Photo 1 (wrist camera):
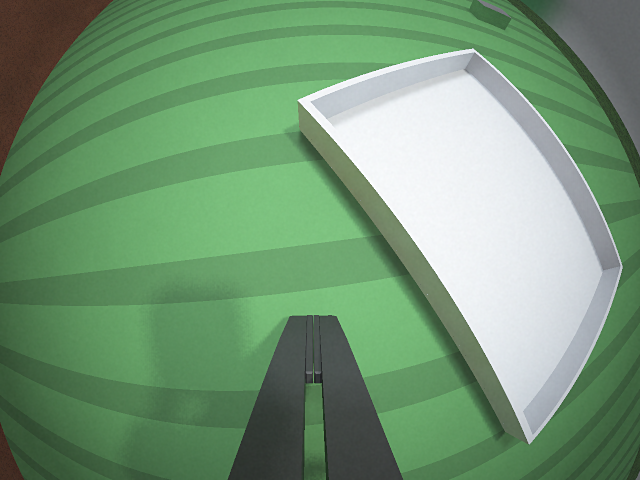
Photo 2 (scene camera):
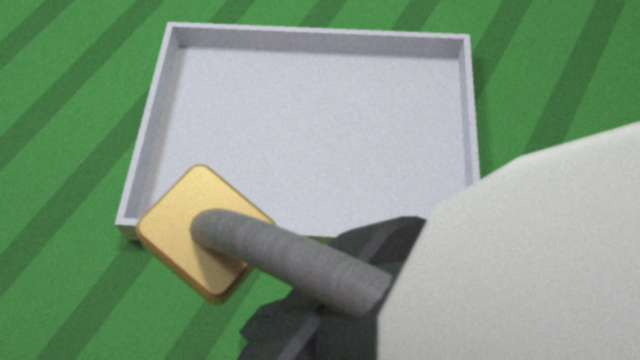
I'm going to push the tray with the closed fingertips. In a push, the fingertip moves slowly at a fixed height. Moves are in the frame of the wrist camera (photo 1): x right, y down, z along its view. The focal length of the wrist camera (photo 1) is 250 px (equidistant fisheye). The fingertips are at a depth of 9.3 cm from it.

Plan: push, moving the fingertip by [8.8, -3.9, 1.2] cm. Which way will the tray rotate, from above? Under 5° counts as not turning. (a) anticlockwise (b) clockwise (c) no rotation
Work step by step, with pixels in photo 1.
The push goes from [313, 319] to [490, 222].
In photo 1, it goes mostly right.
The center of mass is at [516, 209].
The push's line passes through the center of mass.
Pushing right, through the center of mass, slides it with almost no turn.
Answer: c
